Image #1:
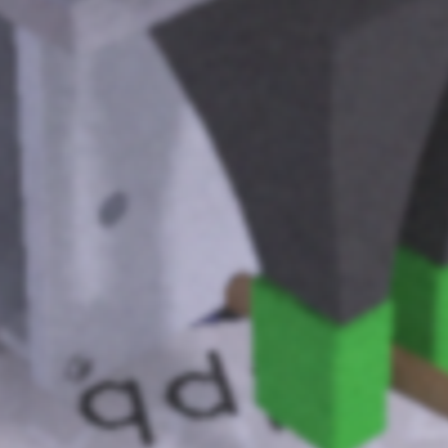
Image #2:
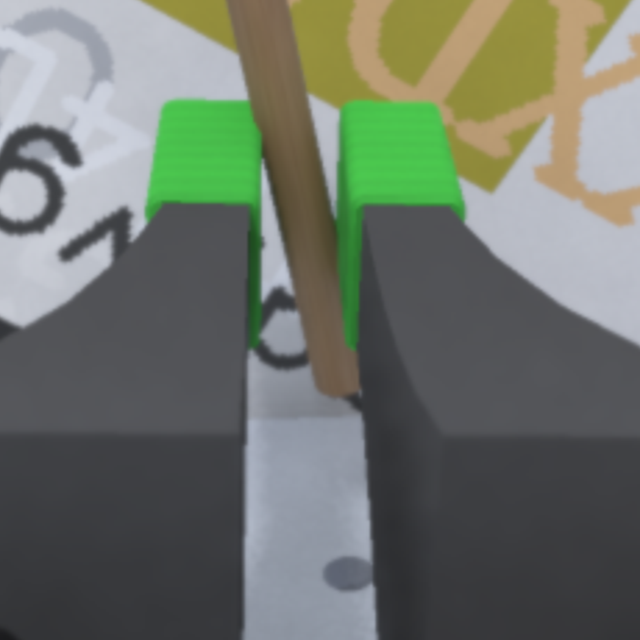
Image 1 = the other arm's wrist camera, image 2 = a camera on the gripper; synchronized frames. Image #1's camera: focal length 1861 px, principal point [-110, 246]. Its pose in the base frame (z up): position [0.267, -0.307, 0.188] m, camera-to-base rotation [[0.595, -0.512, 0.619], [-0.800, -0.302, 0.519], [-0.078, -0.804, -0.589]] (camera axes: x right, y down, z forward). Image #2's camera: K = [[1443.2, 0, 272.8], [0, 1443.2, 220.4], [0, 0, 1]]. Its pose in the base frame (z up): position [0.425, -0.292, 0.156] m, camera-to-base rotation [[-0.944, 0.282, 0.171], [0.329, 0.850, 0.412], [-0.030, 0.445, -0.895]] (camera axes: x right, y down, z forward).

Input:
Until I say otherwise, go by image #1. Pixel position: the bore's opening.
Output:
[112, 209]
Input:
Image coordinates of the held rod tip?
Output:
[231, 286]
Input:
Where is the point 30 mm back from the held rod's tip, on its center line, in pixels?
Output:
[427, 385]
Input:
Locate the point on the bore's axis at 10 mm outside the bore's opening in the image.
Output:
[161, 239]
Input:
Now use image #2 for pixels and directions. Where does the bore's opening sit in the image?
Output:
[349, 573]
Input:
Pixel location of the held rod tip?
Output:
[342, 387]
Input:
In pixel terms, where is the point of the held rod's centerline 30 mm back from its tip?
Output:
[282, 113]
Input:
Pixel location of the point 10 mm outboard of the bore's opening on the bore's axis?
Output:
[346, 499]
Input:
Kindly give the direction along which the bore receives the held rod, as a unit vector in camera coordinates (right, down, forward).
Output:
[0.06, 0.89, 0.44]
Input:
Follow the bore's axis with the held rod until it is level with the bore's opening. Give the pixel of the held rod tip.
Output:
[350, 570]
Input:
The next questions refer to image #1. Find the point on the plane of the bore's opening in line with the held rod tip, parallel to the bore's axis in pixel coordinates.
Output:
[112, 213]
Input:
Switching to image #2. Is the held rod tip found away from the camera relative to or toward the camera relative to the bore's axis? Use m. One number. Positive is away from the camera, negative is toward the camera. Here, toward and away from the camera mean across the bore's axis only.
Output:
0.0006
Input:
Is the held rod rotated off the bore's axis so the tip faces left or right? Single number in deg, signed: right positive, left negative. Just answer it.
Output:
9
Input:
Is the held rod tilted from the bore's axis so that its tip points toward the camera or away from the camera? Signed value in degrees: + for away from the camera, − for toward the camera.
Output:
-3
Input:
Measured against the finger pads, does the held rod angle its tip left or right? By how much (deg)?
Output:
right, 13°
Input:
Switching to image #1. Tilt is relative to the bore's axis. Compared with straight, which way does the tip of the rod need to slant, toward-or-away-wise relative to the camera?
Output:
Away from the camera
